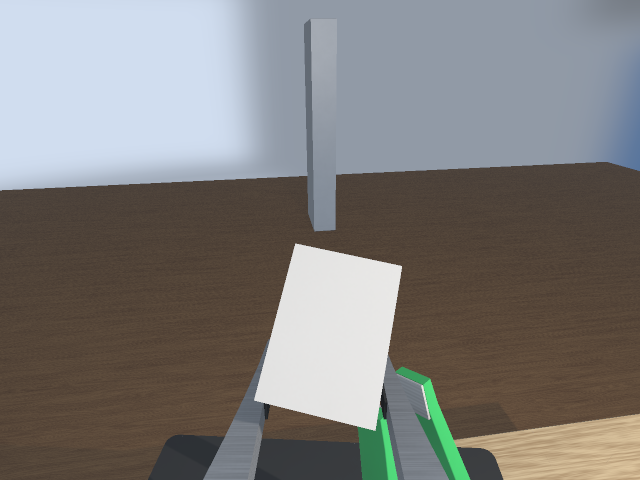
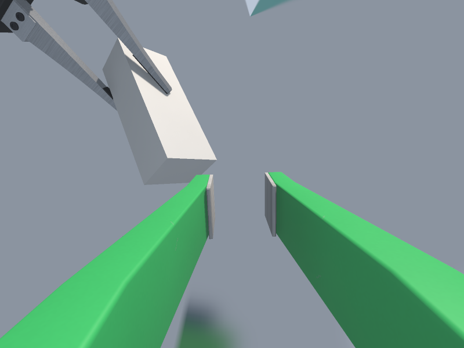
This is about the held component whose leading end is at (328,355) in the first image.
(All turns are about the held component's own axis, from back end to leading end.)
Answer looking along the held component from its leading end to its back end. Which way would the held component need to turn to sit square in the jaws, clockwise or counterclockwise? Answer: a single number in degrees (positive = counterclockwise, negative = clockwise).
-12.9
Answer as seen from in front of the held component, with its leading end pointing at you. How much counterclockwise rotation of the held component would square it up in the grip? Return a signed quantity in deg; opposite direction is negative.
-12.9
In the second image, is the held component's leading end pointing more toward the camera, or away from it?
toward
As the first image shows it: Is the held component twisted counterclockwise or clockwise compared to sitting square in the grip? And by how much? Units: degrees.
clockwise, 12.9°
